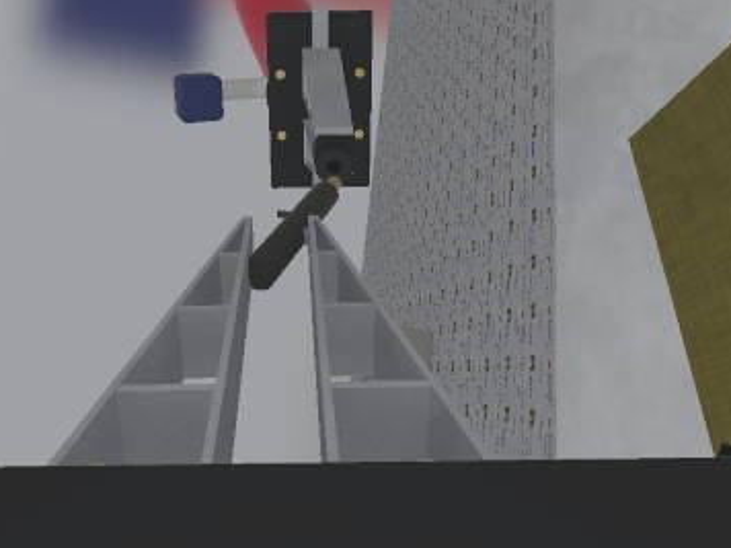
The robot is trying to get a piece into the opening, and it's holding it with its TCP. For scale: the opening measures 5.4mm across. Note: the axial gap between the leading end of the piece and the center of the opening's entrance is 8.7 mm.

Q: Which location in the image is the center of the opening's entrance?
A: [334, 166]
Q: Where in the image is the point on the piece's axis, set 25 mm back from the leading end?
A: [309, 212]
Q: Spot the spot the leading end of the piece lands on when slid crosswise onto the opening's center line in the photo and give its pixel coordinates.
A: [335, 175]
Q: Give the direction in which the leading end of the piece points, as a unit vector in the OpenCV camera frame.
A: [0.38, -0.35, 0.86]
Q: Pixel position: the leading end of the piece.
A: [334, 182]
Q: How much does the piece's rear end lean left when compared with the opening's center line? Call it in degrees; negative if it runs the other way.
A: 21.5
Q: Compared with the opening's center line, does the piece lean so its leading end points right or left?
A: Right
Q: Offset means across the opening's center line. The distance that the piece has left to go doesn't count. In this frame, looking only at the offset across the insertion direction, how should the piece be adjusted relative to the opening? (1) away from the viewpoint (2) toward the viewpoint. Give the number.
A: 2
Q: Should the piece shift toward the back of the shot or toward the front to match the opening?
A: Toward the front
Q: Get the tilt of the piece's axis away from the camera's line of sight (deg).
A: 28.1
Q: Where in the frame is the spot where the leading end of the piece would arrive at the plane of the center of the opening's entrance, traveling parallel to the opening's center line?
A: [332, 173]
